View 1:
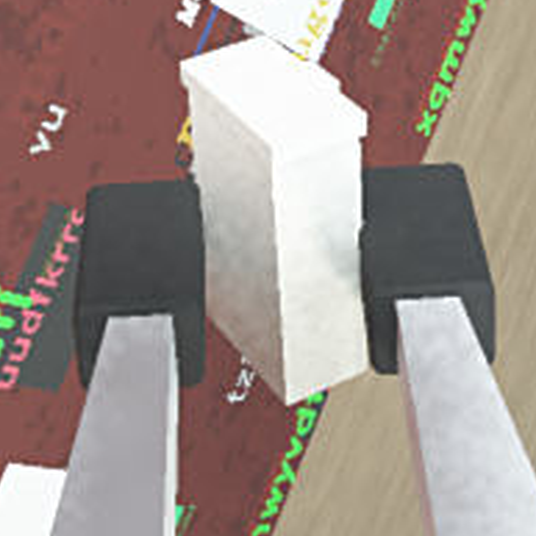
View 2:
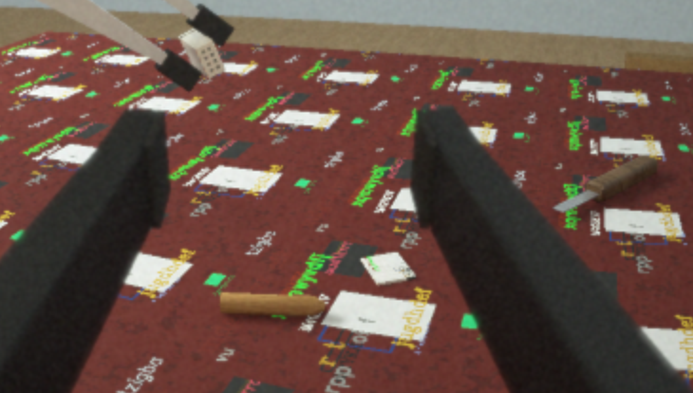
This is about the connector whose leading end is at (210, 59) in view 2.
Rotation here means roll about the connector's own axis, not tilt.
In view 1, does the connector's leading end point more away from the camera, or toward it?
Away
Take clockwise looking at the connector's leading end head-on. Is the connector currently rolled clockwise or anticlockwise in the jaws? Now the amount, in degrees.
28° clockwise
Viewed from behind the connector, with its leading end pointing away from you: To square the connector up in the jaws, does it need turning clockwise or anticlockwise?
Clockwise
